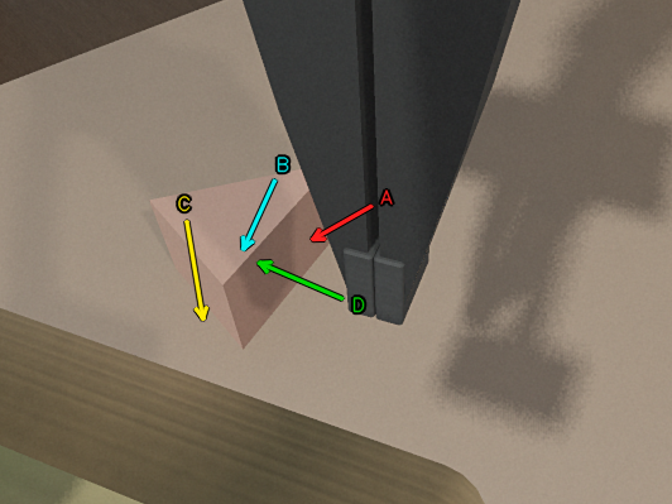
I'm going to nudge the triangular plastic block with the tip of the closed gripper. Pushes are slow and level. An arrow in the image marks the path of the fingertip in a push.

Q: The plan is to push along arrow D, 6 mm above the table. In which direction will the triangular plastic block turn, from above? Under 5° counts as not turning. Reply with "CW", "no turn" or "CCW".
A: CCW
